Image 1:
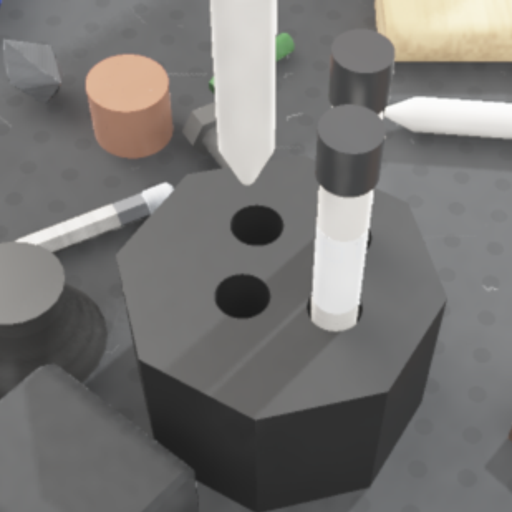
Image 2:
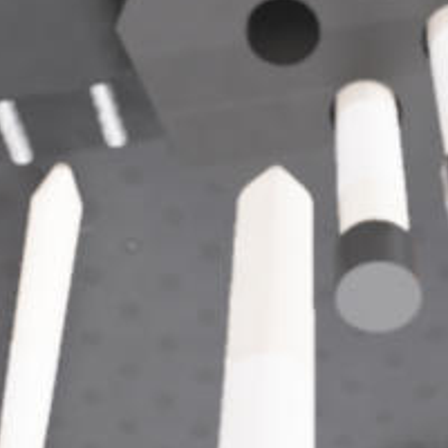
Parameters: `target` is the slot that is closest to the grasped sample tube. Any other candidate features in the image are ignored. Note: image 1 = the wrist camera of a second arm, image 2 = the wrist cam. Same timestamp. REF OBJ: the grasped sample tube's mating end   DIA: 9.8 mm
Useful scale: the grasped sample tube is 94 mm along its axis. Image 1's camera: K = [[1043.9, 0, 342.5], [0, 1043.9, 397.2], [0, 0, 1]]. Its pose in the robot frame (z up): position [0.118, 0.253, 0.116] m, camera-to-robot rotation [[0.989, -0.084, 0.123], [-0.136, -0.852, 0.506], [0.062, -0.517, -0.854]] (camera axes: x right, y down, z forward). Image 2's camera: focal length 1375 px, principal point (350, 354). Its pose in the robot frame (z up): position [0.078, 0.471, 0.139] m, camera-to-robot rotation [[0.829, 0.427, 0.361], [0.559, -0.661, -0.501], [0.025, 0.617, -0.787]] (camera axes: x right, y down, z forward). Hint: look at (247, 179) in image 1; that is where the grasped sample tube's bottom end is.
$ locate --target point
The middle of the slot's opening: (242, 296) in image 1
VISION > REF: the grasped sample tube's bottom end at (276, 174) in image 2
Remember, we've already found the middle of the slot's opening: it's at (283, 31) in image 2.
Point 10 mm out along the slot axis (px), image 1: (241, 267)
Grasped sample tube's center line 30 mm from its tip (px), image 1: (244, 47)
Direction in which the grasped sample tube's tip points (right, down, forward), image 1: [-0.06, 0.52, 0.85]
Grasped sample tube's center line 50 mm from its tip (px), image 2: (267, 407)
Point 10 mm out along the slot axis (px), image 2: (282, 59)
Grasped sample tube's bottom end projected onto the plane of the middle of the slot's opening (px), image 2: (280, 50)
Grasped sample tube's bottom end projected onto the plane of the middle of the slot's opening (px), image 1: (250, 306)

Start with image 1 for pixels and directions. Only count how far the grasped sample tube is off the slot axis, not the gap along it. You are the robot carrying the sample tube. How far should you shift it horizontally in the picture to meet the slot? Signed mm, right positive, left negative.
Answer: -1.6 mm

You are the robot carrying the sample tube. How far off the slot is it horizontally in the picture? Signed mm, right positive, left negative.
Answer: +1.6 mm

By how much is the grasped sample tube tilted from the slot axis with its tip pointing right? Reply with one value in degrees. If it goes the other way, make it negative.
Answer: 0.0

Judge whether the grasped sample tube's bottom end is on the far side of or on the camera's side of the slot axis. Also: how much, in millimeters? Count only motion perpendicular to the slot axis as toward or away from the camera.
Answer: Camera's side, 2.9 mm

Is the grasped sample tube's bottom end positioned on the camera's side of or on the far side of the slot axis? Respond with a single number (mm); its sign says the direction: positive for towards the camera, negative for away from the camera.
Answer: 2.9

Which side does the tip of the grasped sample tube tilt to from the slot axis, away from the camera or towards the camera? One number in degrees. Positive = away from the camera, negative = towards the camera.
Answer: 0.0
